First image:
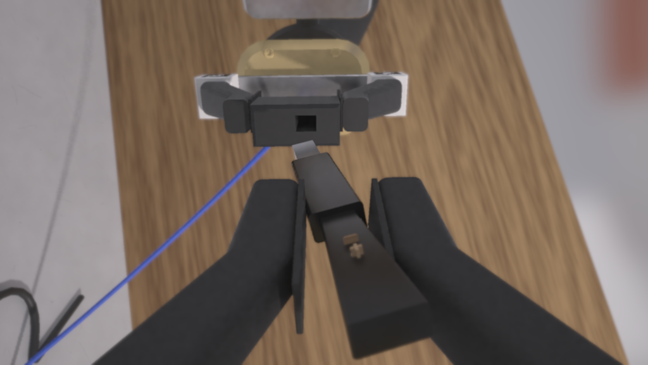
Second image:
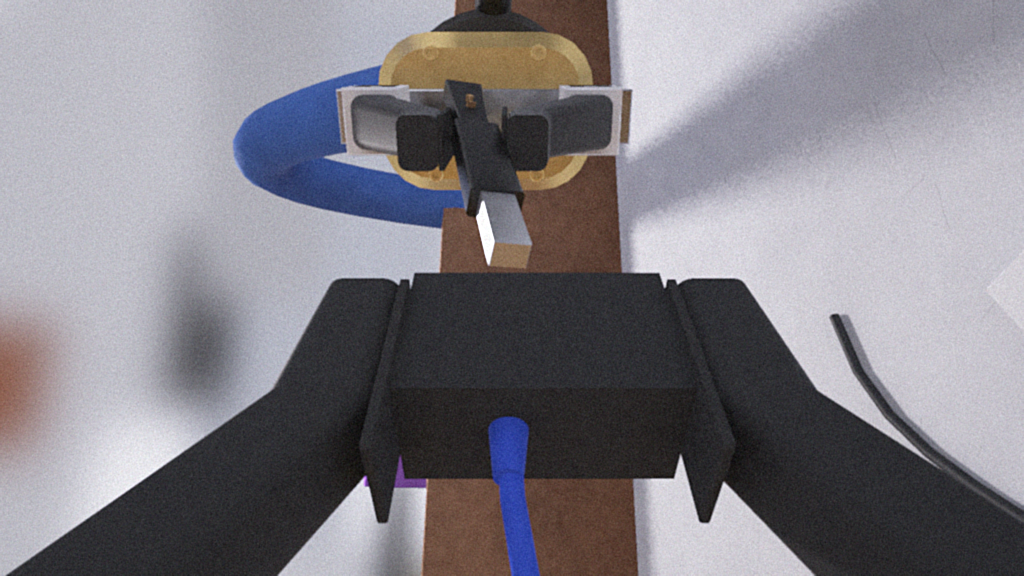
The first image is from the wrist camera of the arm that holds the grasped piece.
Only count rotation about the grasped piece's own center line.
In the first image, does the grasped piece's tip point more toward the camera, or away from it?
away

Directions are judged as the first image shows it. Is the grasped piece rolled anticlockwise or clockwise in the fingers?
anticlockwise
